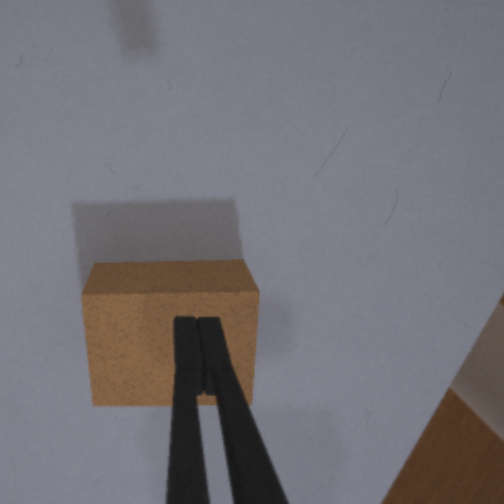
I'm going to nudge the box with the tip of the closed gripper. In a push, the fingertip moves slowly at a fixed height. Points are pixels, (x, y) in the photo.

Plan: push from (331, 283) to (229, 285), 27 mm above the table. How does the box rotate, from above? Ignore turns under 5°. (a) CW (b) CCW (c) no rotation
b
